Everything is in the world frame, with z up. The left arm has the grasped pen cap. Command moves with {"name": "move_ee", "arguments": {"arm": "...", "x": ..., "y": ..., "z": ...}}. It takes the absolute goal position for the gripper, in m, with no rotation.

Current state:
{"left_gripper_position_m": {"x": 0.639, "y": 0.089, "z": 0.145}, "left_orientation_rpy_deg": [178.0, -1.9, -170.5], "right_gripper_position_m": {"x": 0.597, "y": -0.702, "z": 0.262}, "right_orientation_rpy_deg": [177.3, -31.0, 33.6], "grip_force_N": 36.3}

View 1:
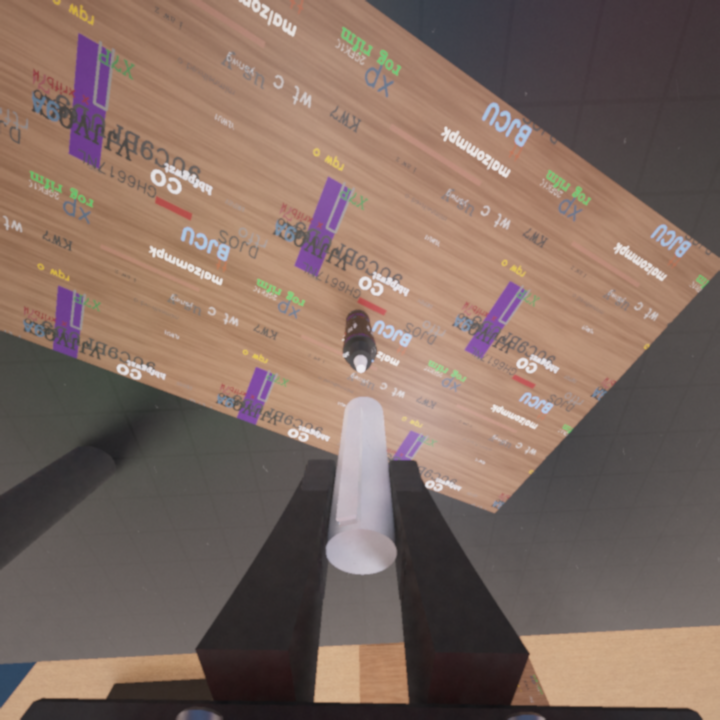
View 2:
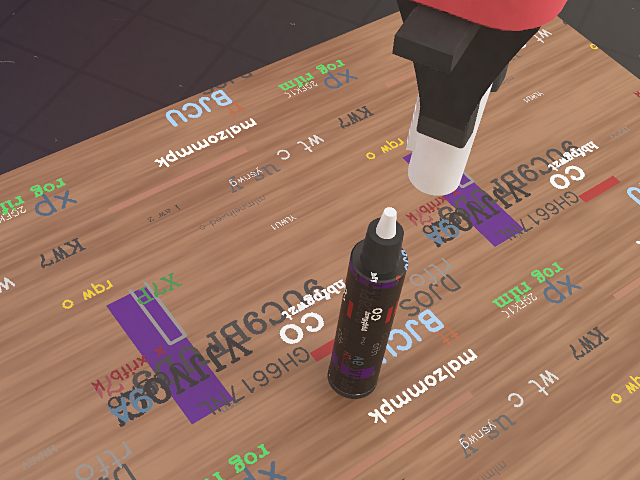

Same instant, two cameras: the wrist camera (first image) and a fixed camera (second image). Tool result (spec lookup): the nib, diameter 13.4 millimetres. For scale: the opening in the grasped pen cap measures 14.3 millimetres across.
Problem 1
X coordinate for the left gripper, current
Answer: 0.639 m
